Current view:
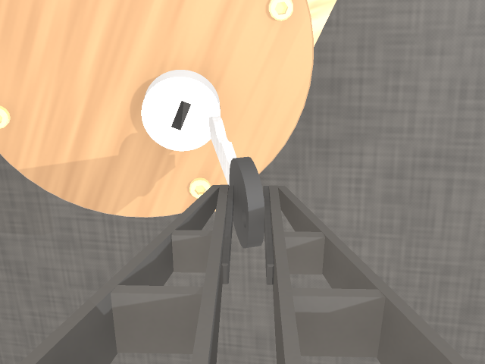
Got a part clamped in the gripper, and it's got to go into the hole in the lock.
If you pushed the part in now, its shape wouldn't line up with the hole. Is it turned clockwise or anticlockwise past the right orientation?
It's turned anticlockwise past it.
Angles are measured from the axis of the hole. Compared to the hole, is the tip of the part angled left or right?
Left.
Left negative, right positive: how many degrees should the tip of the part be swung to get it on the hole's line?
10°
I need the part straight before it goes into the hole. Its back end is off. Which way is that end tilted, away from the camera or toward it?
Away from the camera.
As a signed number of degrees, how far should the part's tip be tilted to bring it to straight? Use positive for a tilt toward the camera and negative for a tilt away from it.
-7°
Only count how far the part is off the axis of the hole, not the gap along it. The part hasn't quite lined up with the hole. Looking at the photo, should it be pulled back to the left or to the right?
It should be pulled back to the left.
